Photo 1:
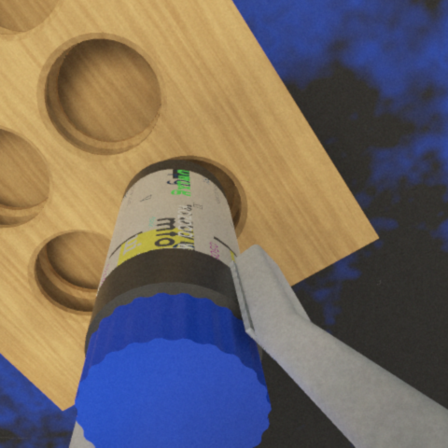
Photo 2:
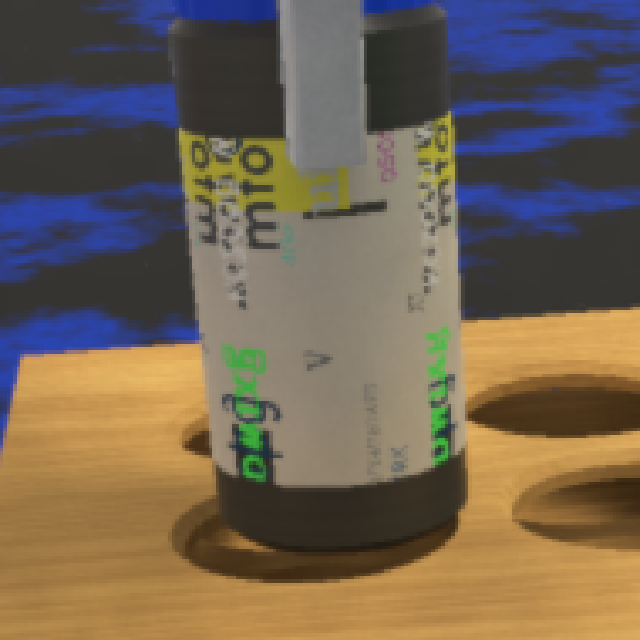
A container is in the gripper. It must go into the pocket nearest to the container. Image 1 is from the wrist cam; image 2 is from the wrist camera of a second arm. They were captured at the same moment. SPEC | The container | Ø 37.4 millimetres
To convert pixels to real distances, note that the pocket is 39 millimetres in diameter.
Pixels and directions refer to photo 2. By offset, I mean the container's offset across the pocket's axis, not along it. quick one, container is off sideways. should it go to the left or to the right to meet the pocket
to the left
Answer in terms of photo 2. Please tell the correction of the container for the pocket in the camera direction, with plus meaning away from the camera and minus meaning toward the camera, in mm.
-2.8 mm
